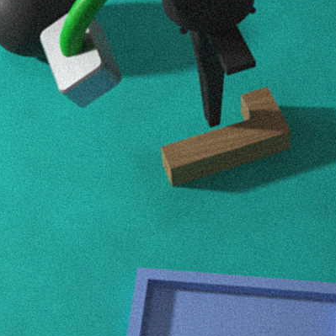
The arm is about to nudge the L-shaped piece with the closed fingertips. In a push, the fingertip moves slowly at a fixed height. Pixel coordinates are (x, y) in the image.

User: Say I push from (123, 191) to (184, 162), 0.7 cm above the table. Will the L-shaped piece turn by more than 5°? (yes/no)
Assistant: no

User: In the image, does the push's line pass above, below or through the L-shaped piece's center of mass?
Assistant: Through it

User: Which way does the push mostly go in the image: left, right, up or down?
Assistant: right
